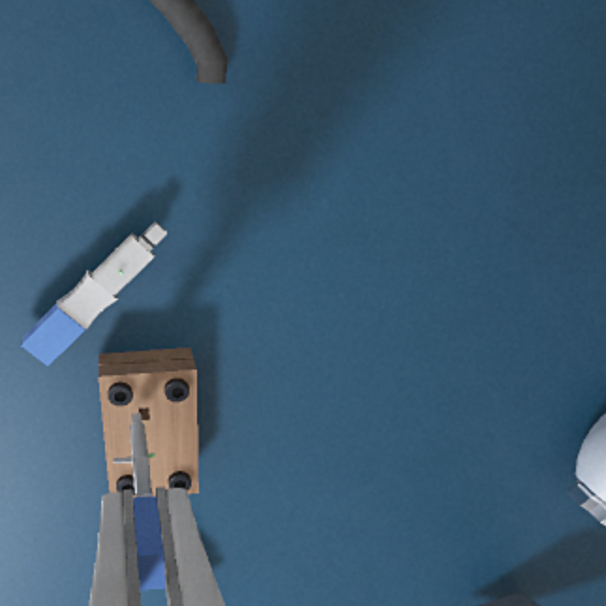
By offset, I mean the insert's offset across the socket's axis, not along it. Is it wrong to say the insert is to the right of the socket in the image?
Yes
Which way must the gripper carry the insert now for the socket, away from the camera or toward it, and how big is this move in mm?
Away from the camera, 1.8 mm.
